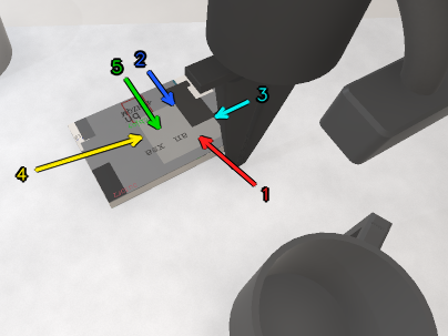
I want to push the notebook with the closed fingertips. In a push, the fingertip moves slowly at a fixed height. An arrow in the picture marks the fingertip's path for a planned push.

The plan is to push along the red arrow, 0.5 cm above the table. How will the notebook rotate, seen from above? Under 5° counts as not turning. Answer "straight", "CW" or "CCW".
CCW
